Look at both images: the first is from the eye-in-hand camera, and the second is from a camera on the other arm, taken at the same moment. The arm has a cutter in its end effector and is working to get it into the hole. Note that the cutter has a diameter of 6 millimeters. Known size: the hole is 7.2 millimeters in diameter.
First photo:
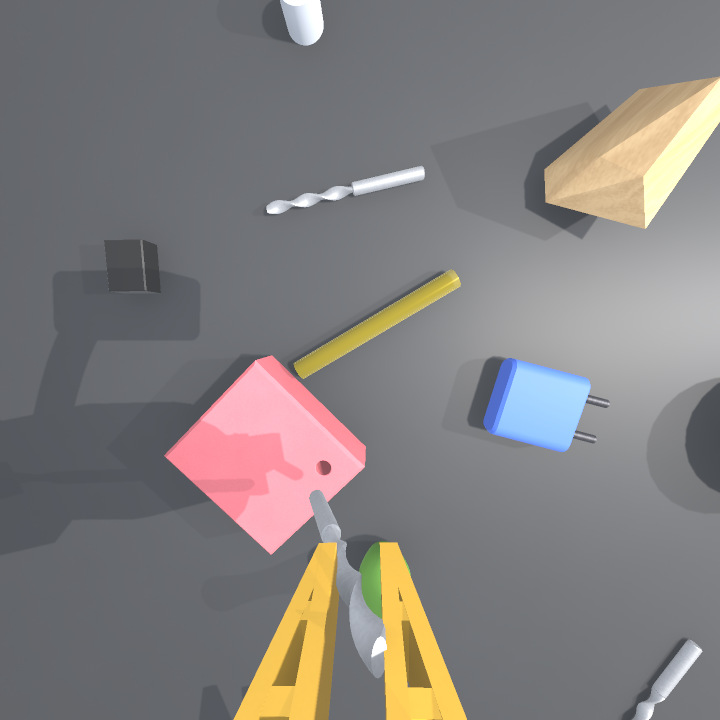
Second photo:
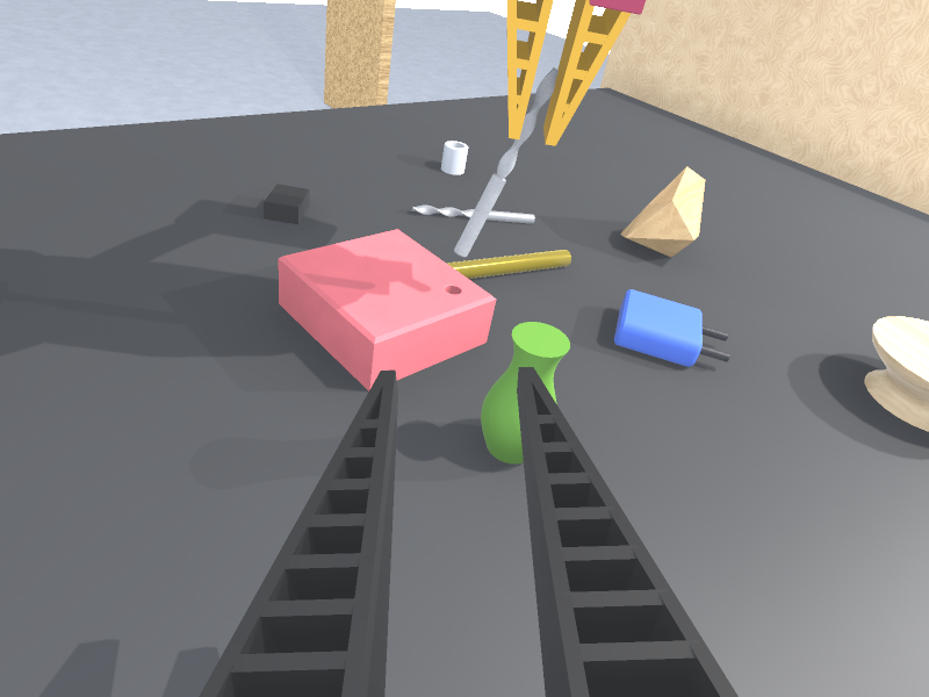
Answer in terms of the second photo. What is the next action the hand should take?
Swing the cutter's rear end 17° to the left and 14° nearer to the camera, pivoting on its leading end. Move the cutter 2.9 mm further from the camera. Then slide it straight in.
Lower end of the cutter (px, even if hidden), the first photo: (316, 496)
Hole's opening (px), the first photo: (323, 468)
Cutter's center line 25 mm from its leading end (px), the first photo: (326, 521)
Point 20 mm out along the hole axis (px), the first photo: (315, 491)
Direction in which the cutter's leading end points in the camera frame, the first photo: [-0.27, 0.11, 0.96]
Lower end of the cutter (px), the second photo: (459, 254)
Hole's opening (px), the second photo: (453, 289)
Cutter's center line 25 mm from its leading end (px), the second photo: (488, 199)
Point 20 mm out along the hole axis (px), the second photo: (460, 248)
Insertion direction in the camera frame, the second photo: [-0.16, 0.79, 0.59]
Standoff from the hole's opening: 18.9 mm
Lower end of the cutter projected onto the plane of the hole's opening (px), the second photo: (452, 292)
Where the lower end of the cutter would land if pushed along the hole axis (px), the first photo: (323, 474)
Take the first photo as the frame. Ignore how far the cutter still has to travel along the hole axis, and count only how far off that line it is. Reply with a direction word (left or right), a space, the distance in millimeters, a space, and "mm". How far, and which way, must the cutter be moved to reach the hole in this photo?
left 1.0 mm
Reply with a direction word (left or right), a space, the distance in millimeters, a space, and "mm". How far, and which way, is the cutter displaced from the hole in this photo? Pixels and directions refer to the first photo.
right 1.0 mm
